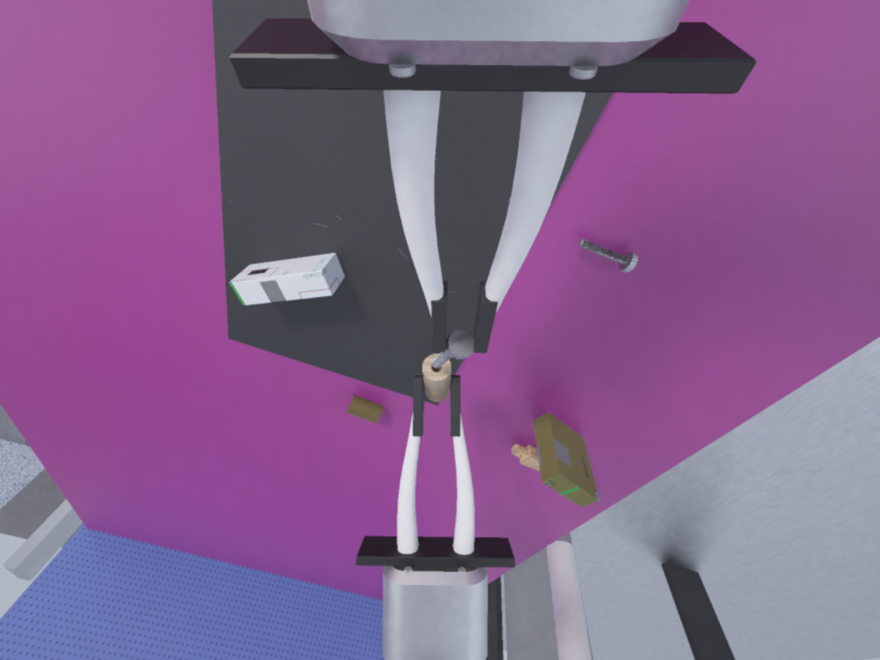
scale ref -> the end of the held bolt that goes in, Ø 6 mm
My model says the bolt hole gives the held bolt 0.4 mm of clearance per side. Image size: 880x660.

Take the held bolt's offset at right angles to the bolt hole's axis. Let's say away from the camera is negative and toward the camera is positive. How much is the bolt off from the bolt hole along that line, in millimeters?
+3.5 mm
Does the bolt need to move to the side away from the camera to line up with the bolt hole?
Yes
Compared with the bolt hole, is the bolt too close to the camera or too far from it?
Too close
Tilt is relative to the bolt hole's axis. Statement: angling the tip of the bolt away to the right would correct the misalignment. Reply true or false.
true
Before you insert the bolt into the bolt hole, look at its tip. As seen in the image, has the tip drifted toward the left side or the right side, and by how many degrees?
The left side, 18 degrees
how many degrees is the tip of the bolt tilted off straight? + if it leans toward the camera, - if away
-8°
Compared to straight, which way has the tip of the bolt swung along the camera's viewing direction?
Away from the camera
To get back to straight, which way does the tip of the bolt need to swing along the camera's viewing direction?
Toward the camera
